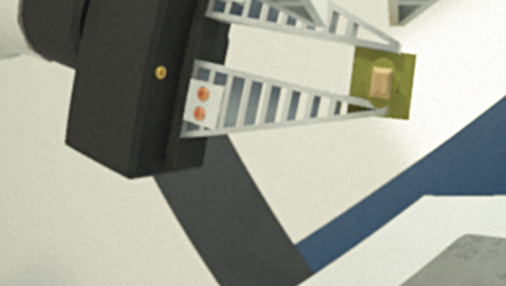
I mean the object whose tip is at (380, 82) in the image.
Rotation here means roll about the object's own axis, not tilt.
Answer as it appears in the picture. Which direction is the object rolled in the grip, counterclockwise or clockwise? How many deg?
5° counterclockwise
